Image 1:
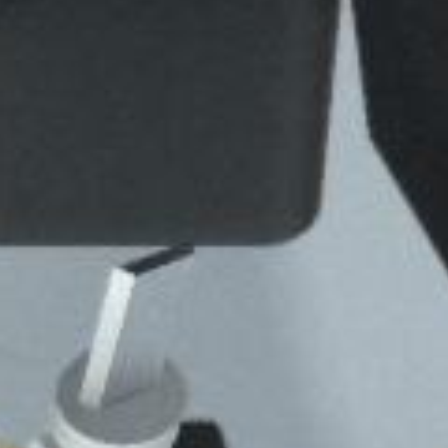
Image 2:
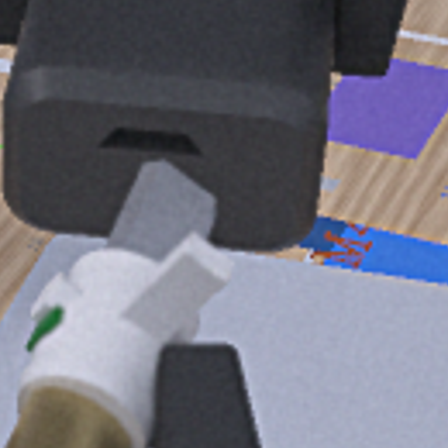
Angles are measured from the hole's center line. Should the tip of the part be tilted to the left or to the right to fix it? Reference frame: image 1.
The tip should be tilted to the left.
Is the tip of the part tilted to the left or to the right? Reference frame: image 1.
The tip is tilted to the right.
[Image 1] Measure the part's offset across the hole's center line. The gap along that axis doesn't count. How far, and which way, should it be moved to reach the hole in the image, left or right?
3.4 mm left
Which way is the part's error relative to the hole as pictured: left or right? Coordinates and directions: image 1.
Right
